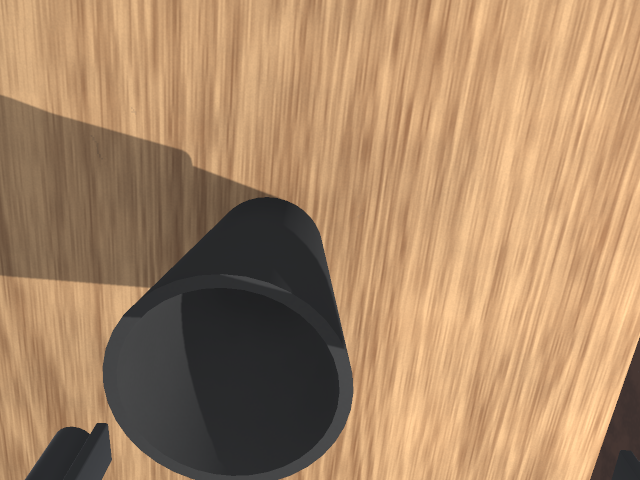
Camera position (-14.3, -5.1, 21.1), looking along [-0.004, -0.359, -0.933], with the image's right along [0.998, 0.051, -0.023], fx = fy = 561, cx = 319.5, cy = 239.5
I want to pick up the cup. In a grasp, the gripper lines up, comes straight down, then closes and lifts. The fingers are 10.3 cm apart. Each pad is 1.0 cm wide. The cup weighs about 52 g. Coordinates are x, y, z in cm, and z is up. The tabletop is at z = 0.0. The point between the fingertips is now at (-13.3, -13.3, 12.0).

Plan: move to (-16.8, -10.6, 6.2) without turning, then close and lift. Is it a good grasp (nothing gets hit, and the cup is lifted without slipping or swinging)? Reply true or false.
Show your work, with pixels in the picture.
Open fingertips: (53, 216) and (416, 234)
Their height above the table: 6.2 cm
Way in: clear.
The fingers overlap it by 3.2 cm from their tips.
They meet a corner or a slope.
That's too steep for friction to hold.
Answer: false
